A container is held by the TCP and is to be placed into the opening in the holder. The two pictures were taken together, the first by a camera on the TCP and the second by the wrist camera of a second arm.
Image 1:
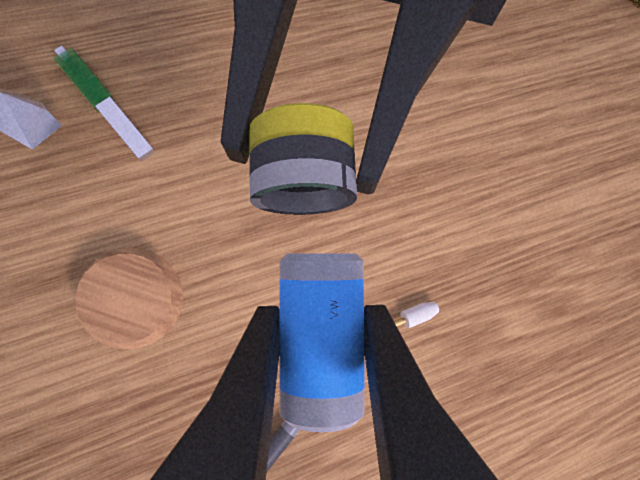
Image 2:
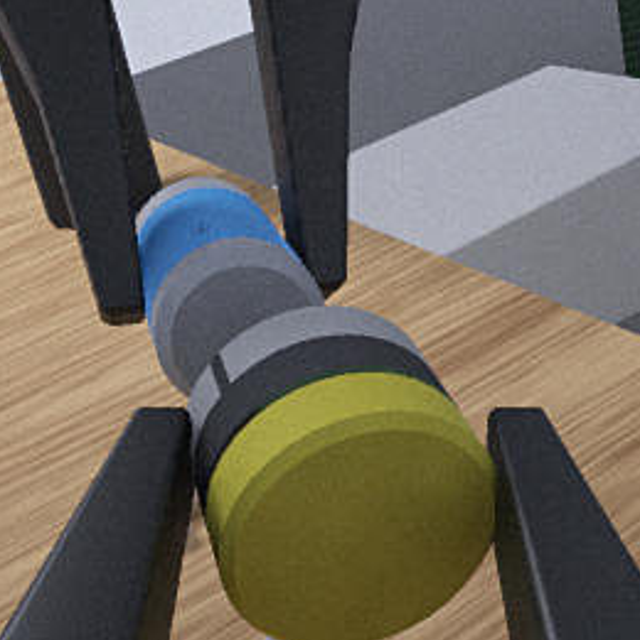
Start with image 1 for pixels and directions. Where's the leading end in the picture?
(321, 253)
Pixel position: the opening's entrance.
(303, 200)
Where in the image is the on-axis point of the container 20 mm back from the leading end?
(321, 323)
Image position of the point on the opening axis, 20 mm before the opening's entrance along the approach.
(305, 266)
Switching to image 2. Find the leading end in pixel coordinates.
(245, 336)
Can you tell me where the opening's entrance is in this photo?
(310, 417)
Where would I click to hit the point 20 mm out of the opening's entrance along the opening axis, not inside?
(273, 337)
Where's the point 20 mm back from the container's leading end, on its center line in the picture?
(223, 290)
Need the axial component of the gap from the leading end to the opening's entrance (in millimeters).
16.9
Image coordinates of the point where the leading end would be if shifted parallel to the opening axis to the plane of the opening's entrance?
(273, 404)
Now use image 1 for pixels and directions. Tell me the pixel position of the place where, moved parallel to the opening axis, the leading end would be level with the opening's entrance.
(319, 197)
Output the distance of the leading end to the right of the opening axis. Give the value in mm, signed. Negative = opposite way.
4.7
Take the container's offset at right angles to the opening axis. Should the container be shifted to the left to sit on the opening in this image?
Yes
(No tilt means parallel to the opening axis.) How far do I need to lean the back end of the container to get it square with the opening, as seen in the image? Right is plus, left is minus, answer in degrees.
1.9°
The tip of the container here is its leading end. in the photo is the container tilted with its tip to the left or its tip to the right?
right
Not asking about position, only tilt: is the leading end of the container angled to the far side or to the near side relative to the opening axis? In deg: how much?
10.1 deg to the near side
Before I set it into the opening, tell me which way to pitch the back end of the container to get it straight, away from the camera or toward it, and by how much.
Toward the camera by 10.1°
